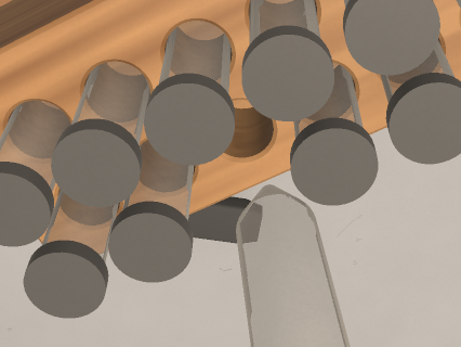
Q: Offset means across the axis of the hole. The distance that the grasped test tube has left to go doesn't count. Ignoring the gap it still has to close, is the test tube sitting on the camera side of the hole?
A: Yes
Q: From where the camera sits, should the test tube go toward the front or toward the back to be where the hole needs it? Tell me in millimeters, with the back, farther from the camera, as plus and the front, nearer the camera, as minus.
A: +10.4 mm
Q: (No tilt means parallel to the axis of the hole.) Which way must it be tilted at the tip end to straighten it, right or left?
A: right
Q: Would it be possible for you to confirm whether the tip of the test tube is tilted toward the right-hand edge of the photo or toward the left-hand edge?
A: It is tilted toward the left-hand edge.
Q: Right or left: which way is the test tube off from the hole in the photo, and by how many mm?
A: Right, 6.3 mm
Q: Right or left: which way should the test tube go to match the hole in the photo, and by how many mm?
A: Left, 6.3 mm
